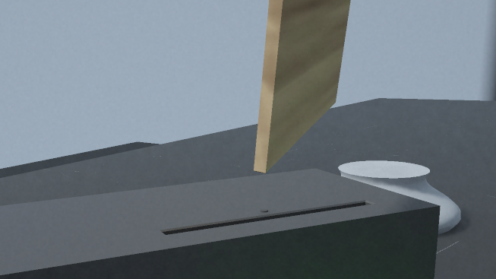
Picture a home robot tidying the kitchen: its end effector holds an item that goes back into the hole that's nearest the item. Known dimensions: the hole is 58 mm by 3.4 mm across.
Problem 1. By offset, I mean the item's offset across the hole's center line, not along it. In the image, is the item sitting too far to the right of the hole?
Yes

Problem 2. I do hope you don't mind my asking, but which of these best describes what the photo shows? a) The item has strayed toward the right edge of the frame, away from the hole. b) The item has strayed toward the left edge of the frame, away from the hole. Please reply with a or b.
a

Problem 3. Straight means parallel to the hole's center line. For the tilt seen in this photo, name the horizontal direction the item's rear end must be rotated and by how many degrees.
Left, 5°

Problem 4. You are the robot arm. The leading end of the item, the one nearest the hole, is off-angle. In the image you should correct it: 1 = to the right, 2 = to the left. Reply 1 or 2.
1

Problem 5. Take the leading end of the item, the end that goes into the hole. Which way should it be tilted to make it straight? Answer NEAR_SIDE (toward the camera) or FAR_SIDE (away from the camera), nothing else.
NEAR_SIDE

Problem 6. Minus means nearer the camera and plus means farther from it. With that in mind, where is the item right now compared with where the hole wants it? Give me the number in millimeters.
-9.7 mm

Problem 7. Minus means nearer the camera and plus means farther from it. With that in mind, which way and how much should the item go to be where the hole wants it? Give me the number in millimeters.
+9.7 mm

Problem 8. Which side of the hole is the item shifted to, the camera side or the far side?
The camera side, 9.7 mm.
